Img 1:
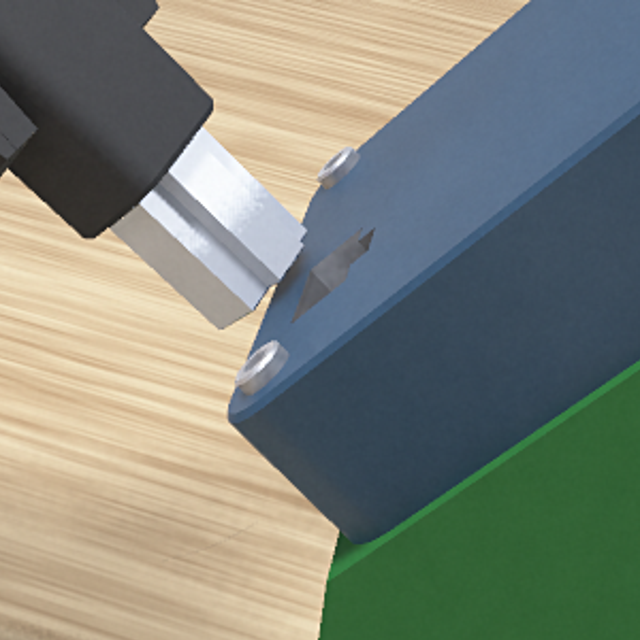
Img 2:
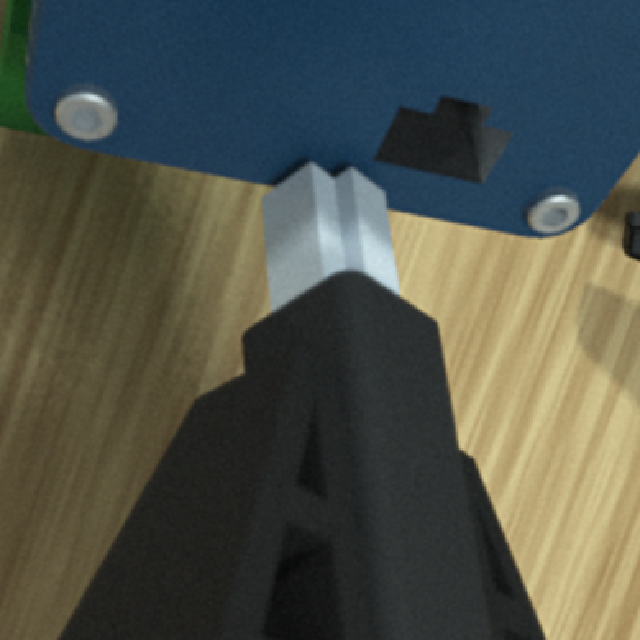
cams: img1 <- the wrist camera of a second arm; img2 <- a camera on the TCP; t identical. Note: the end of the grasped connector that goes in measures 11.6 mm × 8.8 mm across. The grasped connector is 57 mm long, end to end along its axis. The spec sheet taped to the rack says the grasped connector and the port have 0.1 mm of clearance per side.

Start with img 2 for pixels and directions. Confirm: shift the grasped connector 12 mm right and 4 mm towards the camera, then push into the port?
Not yet. Tilt the grasped connector's back end 2° towards the camera, pivoting on its tip. Twist it 29° counterclockwise, as seen from its back end. Then make that move, and push it straight in.
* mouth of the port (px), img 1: (327,274)
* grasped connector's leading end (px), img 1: (264,282)
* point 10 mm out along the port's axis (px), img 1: (252,195)
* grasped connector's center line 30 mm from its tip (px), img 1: (31,59)
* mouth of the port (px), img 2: (442,146)
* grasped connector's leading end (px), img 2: (325,206)
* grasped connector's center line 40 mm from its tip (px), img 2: (369,574)
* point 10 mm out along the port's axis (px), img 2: (457,223)
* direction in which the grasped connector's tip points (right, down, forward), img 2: [-0.10, -0.88, 0.47]
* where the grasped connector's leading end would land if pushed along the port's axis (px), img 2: (324,197)
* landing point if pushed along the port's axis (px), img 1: (273,291)

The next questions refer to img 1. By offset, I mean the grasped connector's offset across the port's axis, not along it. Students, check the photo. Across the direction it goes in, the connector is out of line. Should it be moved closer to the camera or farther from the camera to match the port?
Closer

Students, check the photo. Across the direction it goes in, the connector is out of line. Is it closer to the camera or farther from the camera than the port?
Farther
